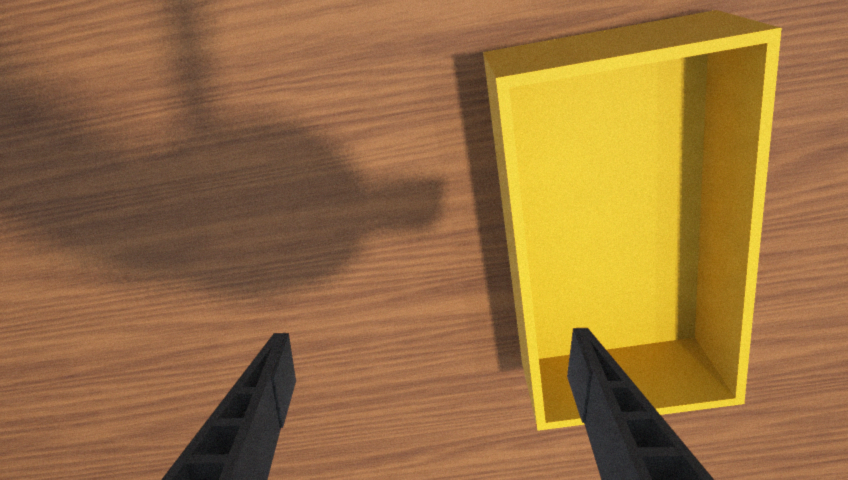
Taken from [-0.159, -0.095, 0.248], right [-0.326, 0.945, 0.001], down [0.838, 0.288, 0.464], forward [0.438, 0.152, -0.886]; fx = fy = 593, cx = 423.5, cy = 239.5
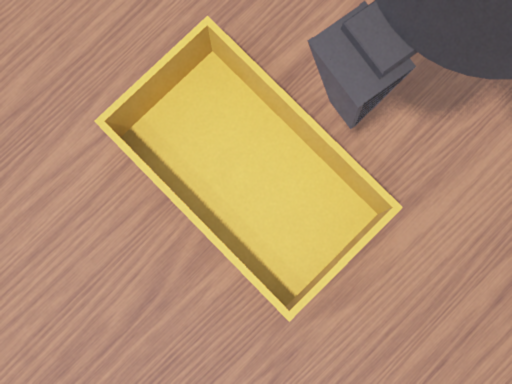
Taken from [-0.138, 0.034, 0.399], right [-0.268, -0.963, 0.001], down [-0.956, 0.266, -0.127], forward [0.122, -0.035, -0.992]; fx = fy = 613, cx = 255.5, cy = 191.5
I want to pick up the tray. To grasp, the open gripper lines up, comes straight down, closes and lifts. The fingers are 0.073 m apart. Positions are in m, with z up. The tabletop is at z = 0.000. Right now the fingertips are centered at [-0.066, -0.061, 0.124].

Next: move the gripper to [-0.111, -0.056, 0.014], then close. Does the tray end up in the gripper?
Yes

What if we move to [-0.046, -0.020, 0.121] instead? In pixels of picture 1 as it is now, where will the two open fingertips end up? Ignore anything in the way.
[414, 439] and [664, 435]

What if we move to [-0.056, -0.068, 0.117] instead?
[262, 362] and [524, 358]

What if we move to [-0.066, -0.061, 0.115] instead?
[299, 336] and [562, 332]

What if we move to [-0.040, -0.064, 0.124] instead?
[259, 423] and [517, 418]

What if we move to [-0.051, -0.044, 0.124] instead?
[340, 413] and [601, 408]

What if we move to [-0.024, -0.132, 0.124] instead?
[6, 405] and [268, 401]
